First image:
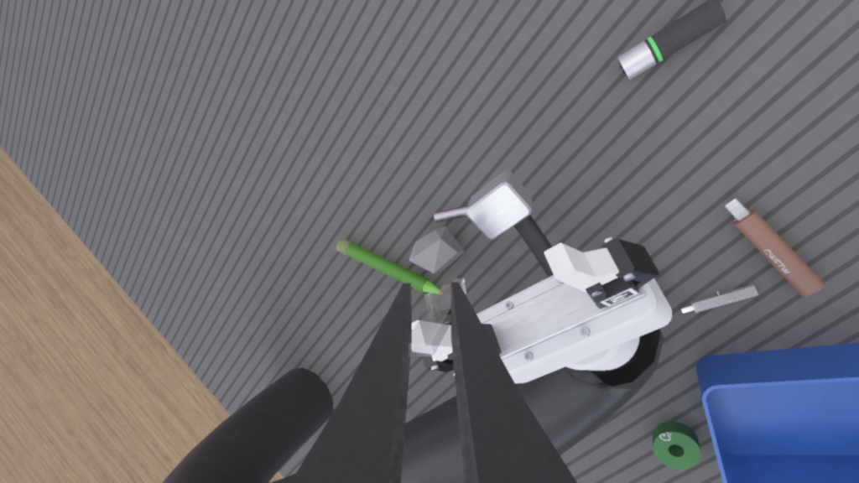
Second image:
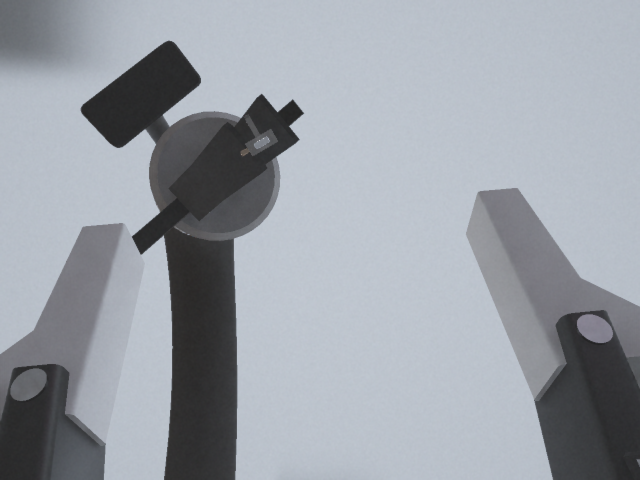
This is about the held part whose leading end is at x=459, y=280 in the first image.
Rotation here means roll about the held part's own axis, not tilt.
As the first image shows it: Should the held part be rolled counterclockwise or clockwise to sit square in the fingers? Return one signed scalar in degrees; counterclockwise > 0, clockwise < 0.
-10
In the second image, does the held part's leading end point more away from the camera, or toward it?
toward
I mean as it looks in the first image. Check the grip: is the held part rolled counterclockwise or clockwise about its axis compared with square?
counterclockwise
